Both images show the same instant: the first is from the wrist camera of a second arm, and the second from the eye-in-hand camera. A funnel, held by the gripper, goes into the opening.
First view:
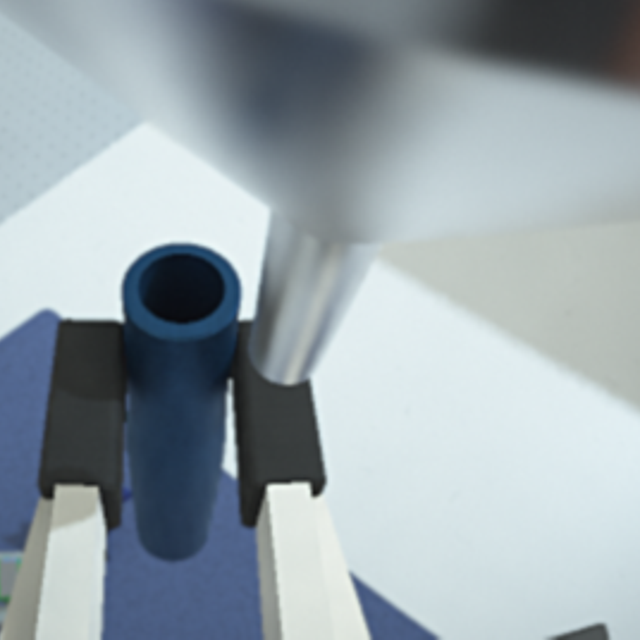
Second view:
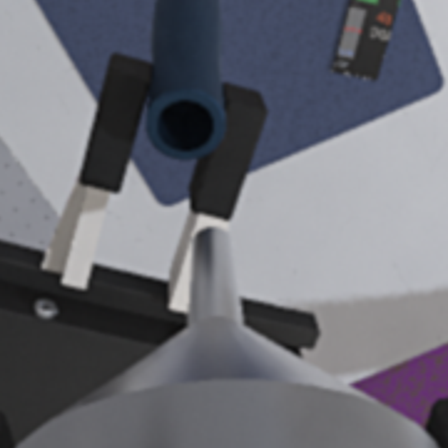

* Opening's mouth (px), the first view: [181, 287]
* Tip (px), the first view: [286, 350]
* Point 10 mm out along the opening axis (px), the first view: [183, 236]
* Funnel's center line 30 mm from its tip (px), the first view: [353, 131]
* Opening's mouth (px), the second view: [185, 126]
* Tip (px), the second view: [211, 242]
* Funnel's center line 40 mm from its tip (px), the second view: [219, 416]
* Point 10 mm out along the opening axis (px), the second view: [185, 152]
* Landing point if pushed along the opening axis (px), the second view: [210, 207]
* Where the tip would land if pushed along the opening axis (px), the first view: [272, 401]
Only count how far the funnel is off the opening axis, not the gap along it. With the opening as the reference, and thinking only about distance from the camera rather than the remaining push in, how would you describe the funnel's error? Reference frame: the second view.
Further from the camera than the target
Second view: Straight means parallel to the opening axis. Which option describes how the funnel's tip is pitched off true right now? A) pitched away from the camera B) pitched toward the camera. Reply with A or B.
B
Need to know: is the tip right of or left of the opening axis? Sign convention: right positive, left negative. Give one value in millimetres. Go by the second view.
4
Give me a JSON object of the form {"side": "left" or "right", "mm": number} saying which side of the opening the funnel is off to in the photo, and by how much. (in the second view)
{"side": "right", "mm": 4}
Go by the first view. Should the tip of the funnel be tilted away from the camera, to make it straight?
No
